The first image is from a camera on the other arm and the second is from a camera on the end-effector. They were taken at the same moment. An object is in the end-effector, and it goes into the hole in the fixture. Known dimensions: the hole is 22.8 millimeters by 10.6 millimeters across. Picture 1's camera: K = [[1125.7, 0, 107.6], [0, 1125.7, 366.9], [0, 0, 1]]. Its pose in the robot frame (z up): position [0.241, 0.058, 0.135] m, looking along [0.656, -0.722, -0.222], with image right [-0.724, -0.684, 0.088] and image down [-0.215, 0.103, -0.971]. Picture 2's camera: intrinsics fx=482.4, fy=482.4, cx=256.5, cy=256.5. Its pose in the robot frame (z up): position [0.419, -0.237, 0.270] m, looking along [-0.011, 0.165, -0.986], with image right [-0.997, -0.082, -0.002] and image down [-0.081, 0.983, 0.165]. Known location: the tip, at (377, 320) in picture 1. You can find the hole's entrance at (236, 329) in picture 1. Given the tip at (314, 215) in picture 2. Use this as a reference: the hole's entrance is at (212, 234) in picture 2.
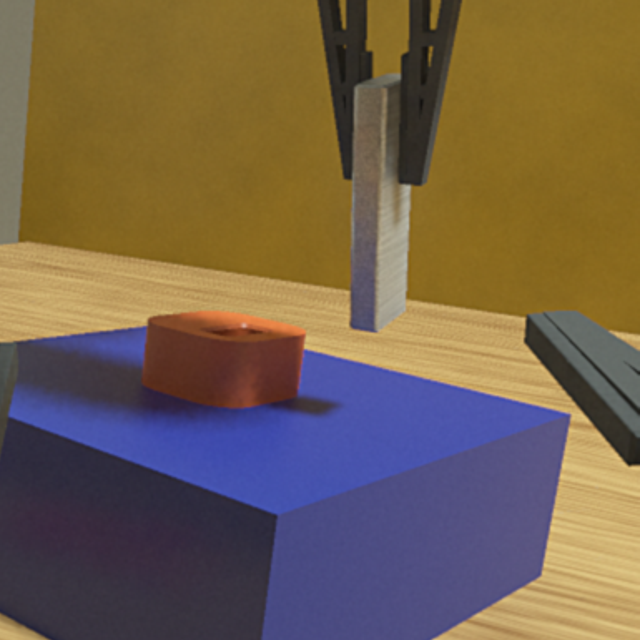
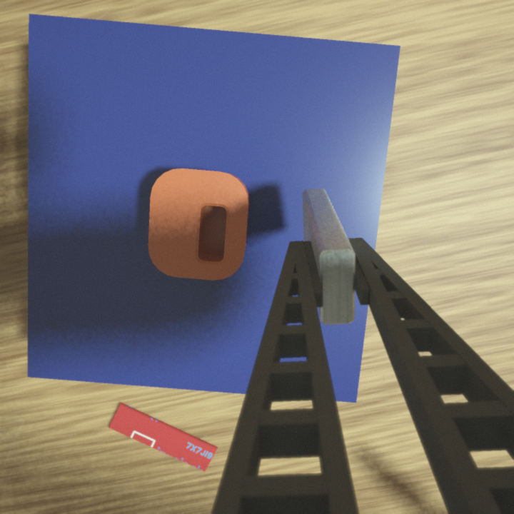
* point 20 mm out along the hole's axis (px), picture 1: (244, 263)
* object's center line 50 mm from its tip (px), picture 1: (383, 142)
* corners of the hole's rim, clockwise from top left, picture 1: (198, 329), (245, 323), (273, 330), (227, 336)
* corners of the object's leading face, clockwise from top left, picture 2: (303, 190), (324, 189), (324, 239), (305, 240)
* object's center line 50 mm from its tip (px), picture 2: (330, 264)
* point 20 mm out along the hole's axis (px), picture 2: (206, 240)
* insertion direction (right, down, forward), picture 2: [0.00, -0.16, 0.99]
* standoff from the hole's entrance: 9.6 mm
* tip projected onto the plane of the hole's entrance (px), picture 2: (311, 213)
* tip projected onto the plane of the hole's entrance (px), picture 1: (372, 353)
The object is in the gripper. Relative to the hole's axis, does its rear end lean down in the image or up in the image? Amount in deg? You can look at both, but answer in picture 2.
down, 12 degrees
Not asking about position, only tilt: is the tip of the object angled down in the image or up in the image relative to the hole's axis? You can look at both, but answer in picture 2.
up
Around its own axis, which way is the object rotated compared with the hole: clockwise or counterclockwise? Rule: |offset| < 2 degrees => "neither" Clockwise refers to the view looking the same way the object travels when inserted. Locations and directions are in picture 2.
counterclockwise
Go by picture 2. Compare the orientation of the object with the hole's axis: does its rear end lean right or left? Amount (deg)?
left, 1 degree
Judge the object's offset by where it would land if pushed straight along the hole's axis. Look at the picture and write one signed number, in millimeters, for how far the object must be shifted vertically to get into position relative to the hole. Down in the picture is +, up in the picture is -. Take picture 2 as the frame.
+8.5 mm
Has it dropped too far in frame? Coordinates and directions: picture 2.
No
